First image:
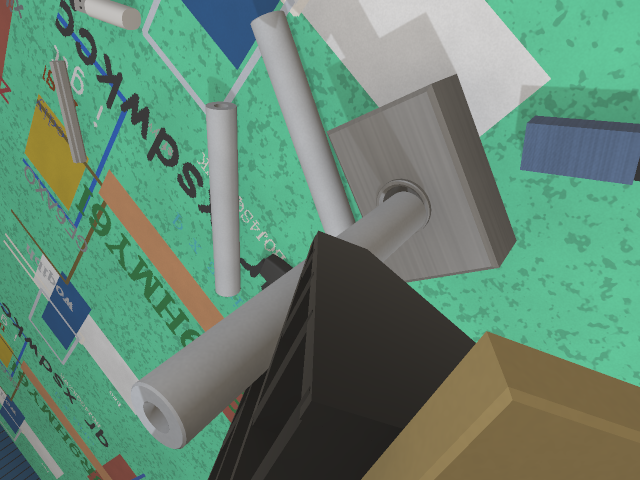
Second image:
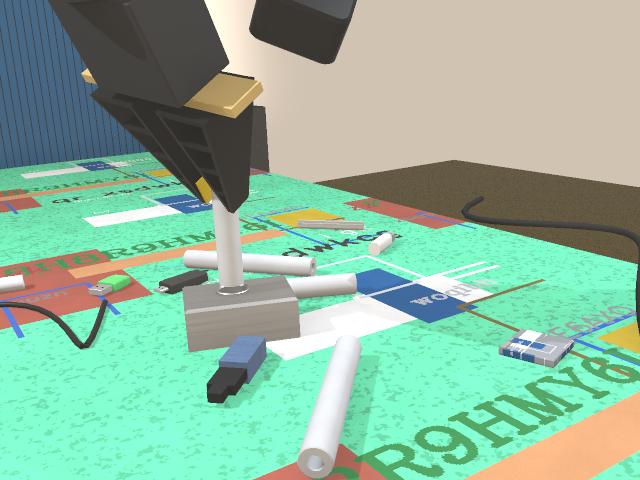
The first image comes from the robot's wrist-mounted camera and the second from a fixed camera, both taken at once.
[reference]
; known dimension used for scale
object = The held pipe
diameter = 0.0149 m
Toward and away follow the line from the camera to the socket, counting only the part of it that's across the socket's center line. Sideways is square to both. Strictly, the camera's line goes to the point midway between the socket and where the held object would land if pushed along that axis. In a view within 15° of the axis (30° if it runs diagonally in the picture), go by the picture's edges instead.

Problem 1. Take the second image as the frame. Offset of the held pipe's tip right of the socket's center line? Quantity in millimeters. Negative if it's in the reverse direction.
0
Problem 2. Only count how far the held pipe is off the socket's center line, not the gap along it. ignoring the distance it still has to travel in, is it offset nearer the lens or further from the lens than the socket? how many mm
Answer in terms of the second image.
nearer the lens, 4 mm
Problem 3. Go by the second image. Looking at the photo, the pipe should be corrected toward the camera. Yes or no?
No
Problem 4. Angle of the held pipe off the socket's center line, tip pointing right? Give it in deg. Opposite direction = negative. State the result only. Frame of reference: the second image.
0
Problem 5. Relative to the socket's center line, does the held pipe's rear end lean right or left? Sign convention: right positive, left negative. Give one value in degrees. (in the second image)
0
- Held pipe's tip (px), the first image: [406, 211]
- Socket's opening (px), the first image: [401, 208]
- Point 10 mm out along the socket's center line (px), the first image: [389, 218]
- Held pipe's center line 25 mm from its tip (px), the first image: [372, 239]
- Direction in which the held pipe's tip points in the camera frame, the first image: [0.55, -0.39, 0.74]
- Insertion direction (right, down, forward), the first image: [0.55, -0.39, 0.74]
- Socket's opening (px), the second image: [232, 287]
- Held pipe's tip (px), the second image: [231, 282]
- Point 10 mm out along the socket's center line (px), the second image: [231, 272]
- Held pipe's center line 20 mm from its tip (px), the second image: [229, 251]
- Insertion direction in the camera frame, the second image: [0.04, 0.96, 0.27]
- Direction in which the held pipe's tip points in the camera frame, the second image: [0.04, 0.96, 0.27]
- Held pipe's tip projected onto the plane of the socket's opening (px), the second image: [232, 290]
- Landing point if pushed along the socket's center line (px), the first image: [411, 207]
